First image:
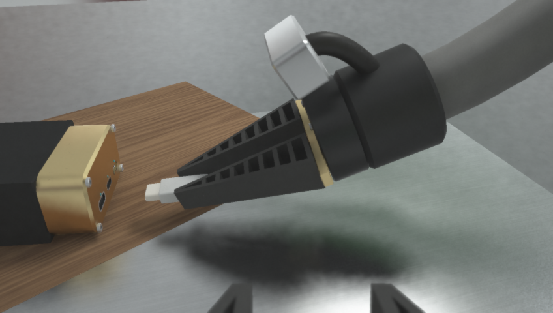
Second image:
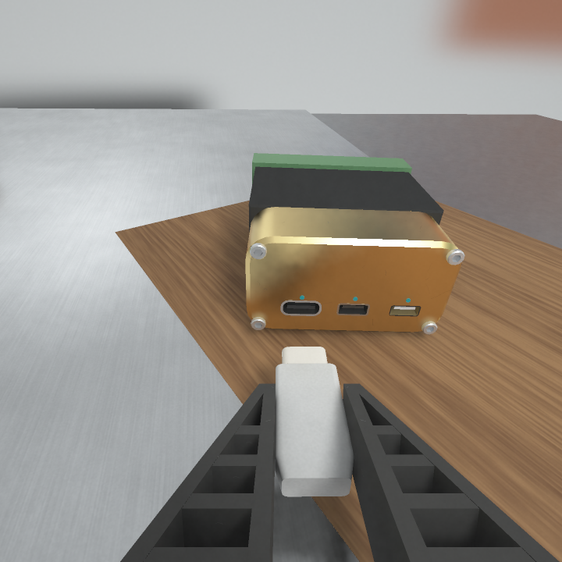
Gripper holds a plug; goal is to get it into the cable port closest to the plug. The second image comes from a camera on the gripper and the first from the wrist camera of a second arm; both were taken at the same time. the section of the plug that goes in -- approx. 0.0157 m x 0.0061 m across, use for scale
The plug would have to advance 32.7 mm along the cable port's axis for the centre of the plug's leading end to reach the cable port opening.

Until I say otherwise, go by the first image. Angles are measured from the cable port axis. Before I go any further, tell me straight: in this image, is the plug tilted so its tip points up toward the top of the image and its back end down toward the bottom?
No
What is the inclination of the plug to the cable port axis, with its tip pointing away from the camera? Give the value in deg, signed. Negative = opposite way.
2
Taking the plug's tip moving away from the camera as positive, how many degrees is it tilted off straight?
2°
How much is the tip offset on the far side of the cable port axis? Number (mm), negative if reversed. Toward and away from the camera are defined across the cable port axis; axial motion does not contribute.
-4.3
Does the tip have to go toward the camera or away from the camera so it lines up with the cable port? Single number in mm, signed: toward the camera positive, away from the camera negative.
-4.3
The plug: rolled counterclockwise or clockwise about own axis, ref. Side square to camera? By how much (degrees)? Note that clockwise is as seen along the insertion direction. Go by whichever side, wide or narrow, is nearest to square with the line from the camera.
36° counterclockwise
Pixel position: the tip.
[146, 192]
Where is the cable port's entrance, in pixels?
[102, 201]
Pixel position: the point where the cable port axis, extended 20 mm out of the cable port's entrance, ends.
[130, 199]
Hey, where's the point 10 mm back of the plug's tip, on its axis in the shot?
[160, 191]
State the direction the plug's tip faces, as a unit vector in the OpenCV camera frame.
[-0.99, 0.11, -0.06]
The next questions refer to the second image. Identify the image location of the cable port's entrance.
[301, 308]
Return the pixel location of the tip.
[303, 352]
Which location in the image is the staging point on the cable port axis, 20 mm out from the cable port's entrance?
[303, 339]
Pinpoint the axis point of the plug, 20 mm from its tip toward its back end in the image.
[307, 396]
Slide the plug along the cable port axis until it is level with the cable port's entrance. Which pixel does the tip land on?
[299, 297]
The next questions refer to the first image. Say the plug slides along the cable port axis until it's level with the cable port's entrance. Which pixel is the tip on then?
[100, 195]
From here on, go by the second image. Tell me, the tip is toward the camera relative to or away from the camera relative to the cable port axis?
toward
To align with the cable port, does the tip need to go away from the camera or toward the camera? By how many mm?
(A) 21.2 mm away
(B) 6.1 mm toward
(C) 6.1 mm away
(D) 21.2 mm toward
C
